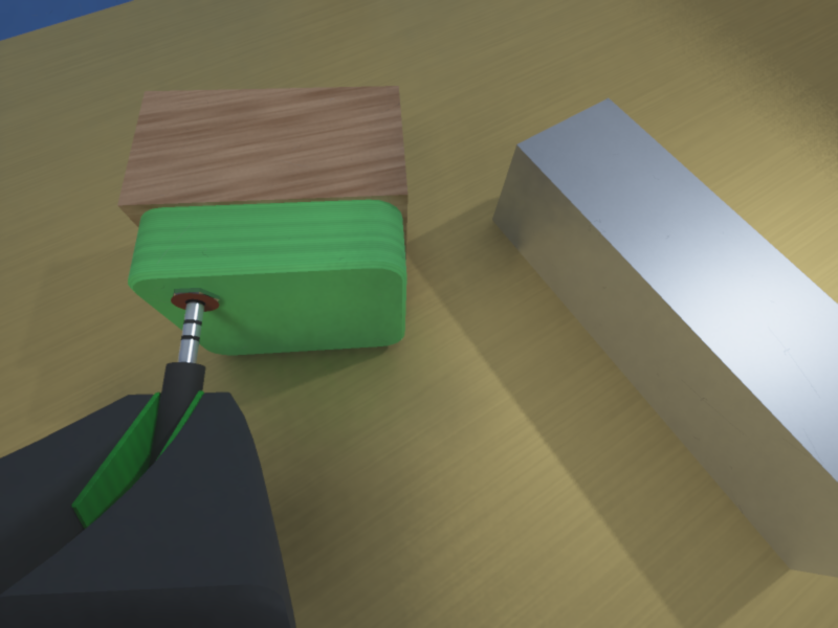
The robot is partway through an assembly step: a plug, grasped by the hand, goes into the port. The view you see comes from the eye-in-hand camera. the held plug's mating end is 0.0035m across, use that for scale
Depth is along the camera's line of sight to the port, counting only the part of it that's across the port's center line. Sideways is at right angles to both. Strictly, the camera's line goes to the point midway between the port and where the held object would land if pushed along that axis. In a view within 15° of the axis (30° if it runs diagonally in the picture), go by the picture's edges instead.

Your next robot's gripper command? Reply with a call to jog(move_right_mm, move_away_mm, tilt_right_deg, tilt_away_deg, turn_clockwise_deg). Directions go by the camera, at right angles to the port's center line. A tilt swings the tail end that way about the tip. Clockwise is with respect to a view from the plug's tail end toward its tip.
jog(-0.1, 0.1, 1, -4, 0)
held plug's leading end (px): (195, 303)
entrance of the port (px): (195, 302)
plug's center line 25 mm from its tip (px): (178, 420)
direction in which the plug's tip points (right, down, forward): [-0.03, -0.94, 0.35]
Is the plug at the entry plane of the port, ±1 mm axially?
yes
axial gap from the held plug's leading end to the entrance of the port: 0.0 cm
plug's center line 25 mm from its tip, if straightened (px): (180, 419)
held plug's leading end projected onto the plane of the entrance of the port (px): (196, 302)
